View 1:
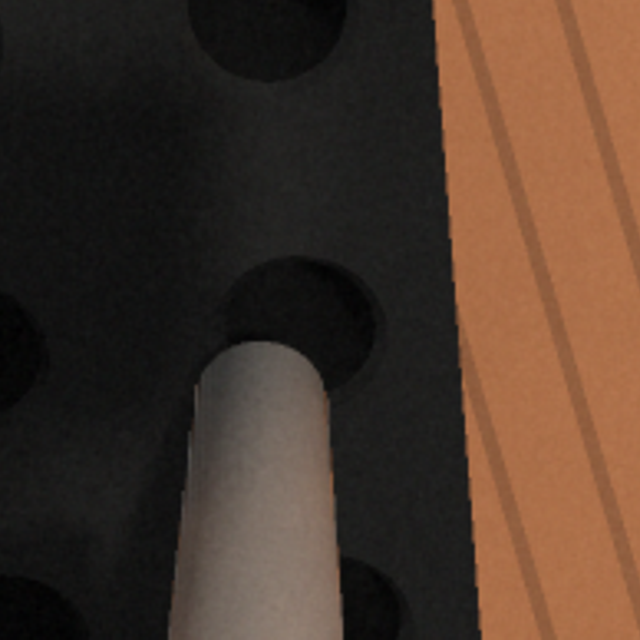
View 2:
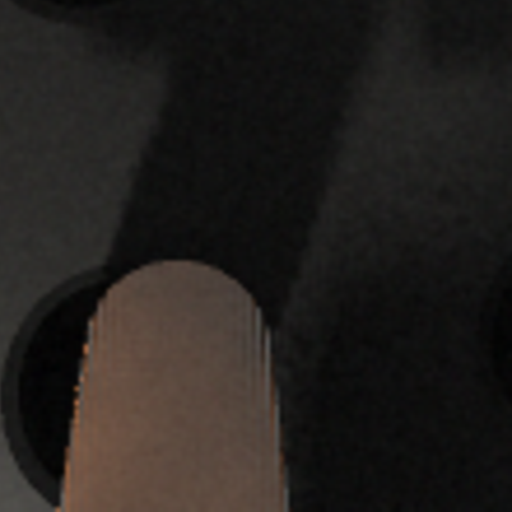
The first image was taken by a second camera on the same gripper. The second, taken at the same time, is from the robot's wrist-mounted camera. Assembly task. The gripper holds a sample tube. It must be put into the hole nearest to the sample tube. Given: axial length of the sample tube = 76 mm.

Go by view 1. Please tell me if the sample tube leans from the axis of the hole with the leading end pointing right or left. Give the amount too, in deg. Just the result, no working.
1° left

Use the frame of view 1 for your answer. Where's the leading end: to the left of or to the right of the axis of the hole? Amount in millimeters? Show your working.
Leading end at (260, 399), hole at (300, 335)
Gap along the axis ≈ 4.7 mm
Pushed straight in, it lands at (262, 369)
Its miss has a component of 36.7 px left
Scale that way ≈ 10.96 px/mm
Offset = 36.7 / 10.96 = 3.3 mm
Answer: 3.3 mm left

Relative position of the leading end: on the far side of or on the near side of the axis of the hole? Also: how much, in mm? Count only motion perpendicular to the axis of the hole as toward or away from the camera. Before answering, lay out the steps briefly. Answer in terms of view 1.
View 1: leading end at (260, 399), hole at (300, 335)
View 2: leading end at (177, 353), hole at (123, 395)
Let g be the gap along the axis, d the offset away from view 1's camera, and s the offset to the right in view 1
s ≈ -3.4 mm
In view 1 it looks 5.4 mm out along the axis: 0.52 g + 0.85 d + 0.02 s = 5.4
In view 2 it looks -2.6 mm out along the axis: 0.21 g - 0.98 d + 0.02 s = -2.6
Solving: g = 4.7 mm, d = 3.6 mm
Answer: 3.6 mm to the far side

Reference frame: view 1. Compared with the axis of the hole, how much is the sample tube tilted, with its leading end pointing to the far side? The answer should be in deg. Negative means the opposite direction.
+6
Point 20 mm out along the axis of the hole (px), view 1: (298, 476)
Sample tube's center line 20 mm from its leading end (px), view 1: (258, 529)
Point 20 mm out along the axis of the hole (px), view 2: (119, 478)
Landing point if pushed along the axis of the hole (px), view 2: (176, 337)
